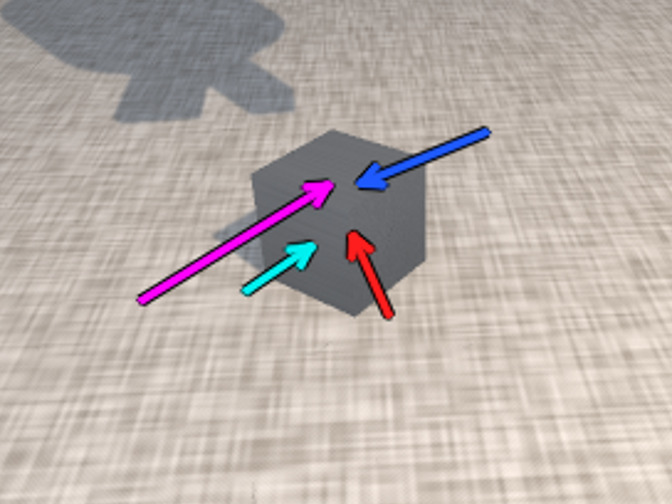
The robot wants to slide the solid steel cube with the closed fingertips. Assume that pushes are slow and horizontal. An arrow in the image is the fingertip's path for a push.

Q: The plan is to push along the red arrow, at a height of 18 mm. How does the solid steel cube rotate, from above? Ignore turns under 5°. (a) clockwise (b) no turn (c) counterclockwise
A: a
